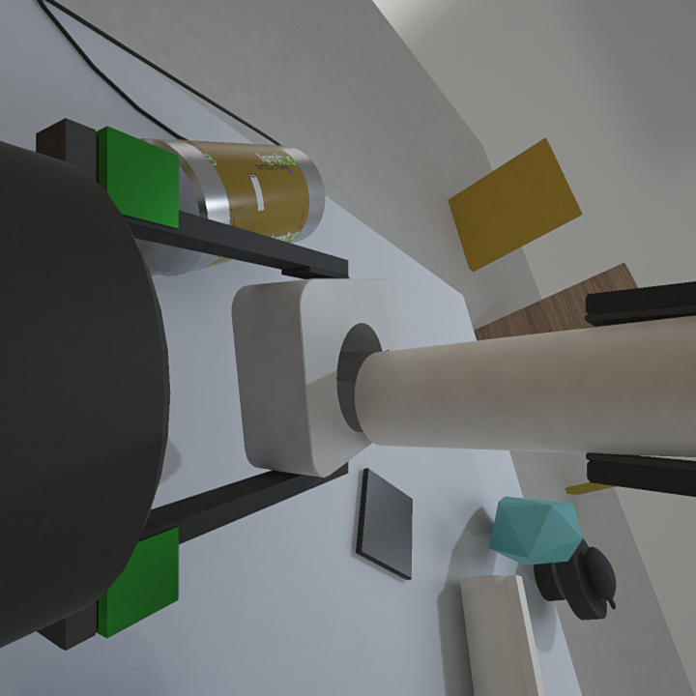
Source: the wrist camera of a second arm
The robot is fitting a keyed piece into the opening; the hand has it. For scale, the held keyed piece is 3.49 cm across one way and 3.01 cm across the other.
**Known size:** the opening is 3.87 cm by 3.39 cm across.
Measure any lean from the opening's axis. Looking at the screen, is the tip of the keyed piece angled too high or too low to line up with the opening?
Too low
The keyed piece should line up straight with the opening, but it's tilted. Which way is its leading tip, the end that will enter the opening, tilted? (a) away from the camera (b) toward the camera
a
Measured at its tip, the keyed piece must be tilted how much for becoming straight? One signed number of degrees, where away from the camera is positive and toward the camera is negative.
-10.6°
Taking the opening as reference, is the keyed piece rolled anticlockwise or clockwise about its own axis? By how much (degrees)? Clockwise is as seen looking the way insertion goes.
0.6° anticlockwise
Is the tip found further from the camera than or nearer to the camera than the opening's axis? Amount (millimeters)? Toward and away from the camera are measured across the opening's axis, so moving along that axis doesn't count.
8.6 mm further
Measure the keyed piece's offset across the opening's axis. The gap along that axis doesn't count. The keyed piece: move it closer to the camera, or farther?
Closer
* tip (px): (383, 398)
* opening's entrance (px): (363, 377)
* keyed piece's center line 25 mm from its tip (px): (454, 395)
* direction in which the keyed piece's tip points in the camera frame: [-0.78, 0.10, 0.62]
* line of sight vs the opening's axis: 63.8°
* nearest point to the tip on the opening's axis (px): (372, 377)
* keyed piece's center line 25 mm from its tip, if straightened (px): (460, 401)
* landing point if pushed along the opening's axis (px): (374, 397)
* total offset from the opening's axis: 10.7 mm
